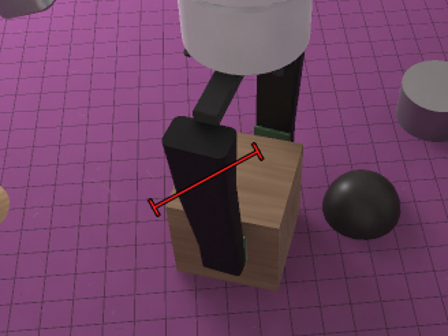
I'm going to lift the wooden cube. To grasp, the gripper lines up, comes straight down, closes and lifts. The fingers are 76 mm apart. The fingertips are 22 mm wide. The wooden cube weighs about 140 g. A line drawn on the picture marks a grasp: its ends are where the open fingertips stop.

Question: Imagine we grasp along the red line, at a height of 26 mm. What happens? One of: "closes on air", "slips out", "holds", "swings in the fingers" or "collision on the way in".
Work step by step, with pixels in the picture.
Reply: Open fingertips: (154, 207) and (257, 151)
Way in: clear.
The fingers overlap it by 36 mm from their tips.
They meet a corner or a slope.
That's too steep for friction to hold.
Answer: slips out
